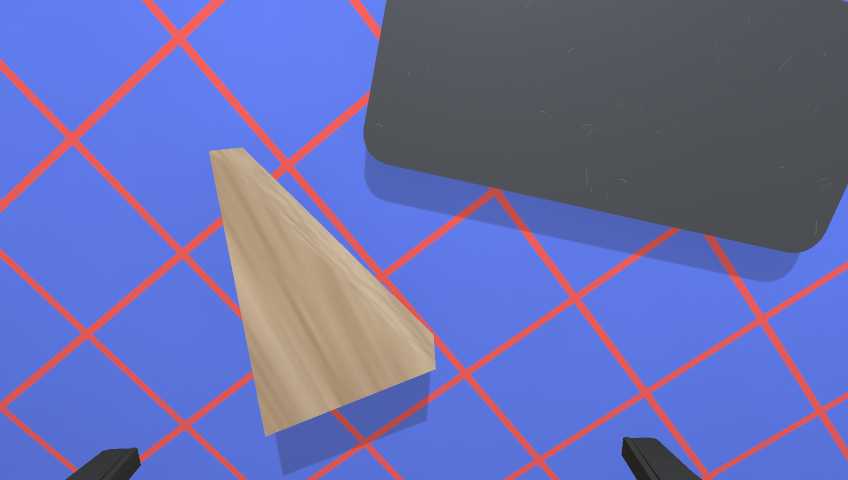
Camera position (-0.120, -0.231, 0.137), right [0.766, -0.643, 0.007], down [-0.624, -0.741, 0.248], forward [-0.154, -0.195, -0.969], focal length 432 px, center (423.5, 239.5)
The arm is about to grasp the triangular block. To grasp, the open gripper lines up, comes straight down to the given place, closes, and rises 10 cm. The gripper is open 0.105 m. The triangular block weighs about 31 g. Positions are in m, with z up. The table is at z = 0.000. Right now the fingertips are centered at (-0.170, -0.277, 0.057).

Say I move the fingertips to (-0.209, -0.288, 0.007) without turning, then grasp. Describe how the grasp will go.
The fingers miss it, and close on air.

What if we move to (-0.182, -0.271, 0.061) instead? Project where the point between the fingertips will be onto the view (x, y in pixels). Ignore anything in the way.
(320, 478)

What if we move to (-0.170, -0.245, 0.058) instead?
(277, 350)

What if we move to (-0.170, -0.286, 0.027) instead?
(411, 395)
